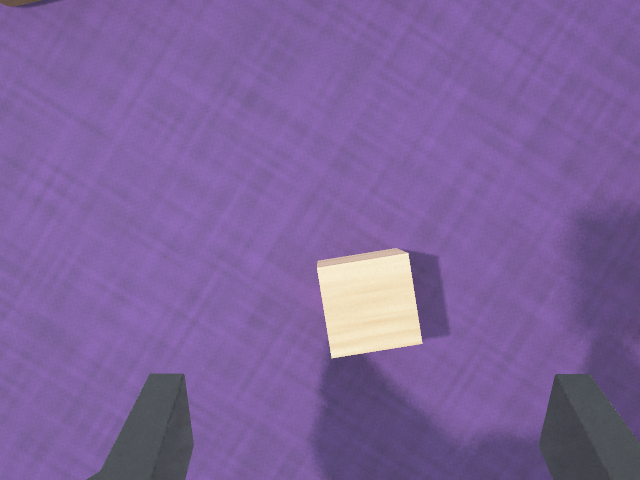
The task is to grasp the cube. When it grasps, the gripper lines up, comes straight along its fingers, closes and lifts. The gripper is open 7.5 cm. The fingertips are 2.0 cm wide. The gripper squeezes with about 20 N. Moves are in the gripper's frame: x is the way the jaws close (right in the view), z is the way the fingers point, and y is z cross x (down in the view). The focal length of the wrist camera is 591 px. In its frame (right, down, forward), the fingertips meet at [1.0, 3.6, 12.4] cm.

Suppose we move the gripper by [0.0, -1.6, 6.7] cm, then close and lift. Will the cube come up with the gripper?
No.
